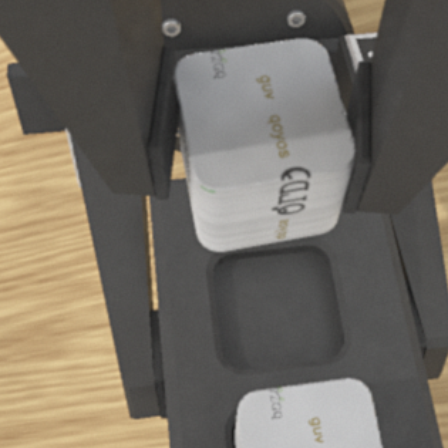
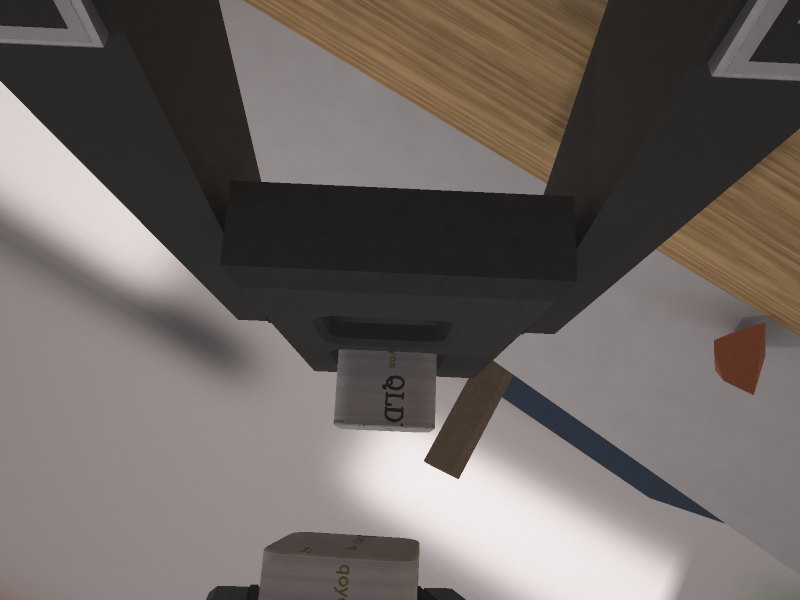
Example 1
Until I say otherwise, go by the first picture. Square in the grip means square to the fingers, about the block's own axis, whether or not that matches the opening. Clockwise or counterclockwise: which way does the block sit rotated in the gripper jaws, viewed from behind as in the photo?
Counterclockwise

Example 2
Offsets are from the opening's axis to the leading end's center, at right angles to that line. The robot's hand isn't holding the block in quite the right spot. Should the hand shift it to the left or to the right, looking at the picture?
It should shift it to the right.

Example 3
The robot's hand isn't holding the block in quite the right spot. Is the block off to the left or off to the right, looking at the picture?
It's off to the left.

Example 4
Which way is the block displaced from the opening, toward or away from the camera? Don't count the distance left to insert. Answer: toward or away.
away

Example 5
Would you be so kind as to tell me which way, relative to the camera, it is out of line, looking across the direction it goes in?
Away from the camera

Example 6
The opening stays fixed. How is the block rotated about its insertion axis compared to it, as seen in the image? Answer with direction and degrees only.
counterclockwise 4 degrees
